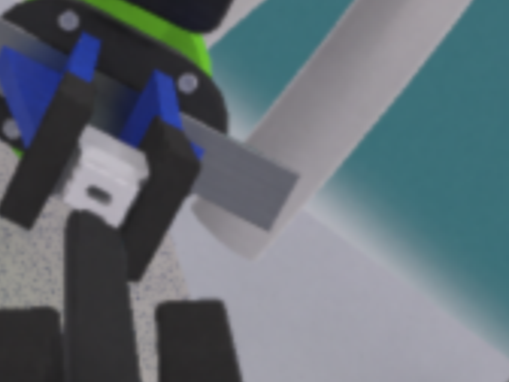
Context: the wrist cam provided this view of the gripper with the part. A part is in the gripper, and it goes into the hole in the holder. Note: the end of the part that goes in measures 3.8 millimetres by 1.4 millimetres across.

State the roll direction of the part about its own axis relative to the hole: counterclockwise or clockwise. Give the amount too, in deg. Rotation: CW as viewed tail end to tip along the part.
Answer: Hard to tell from this view: somewhere between 10 degrees clockwise and 19 degrees counterclockwise. A closer look or another angle would help.

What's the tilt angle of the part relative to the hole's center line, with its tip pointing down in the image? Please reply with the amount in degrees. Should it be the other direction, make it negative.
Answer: -8

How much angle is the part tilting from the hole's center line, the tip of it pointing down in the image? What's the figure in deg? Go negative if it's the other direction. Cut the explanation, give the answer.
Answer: -8

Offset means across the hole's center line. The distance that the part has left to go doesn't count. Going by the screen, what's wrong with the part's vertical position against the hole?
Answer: It's low

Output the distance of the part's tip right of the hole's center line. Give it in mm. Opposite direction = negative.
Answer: -0.9

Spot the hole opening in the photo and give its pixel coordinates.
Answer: (99,195)

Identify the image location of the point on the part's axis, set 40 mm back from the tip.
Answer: (101,363)

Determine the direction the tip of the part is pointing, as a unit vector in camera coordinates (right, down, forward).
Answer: [-0.06, -0.28, 0.96]

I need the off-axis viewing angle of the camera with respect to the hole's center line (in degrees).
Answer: 13 degrees

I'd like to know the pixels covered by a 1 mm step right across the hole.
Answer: 6.7

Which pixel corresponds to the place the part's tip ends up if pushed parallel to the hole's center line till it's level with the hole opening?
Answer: (93,201)
